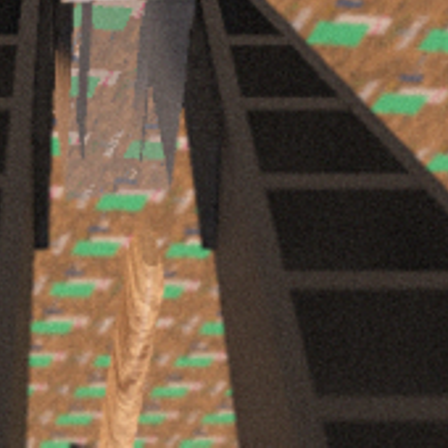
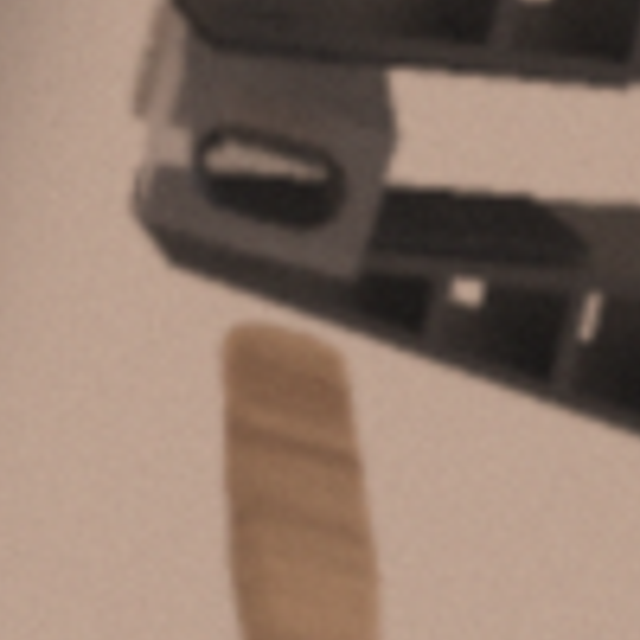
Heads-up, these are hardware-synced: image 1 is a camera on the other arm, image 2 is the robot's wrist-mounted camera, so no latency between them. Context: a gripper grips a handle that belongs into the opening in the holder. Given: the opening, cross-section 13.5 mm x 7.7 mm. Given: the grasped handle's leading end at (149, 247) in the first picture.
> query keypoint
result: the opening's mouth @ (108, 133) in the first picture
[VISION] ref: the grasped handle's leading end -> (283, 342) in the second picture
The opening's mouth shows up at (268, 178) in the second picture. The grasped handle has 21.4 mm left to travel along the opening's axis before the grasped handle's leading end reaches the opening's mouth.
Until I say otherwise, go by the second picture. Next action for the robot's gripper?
Move the handle 7 mm to the near side. Then slide it straight in.

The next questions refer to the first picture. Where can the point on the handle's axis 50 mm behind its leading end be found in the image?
(117, 429)

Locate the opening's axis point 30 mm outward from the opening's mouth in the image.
(98, 267)

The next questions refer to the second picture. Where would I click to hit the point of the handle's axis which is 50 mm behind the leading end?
(305, 585)

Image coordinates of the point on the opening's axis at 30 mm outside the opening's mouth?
(272, 293)

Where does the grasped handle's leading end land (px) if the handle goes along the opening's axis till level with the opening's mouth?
(279, 257)

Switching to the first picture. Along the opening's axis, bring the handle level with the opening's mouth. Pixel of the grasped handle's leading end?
(161, 149)
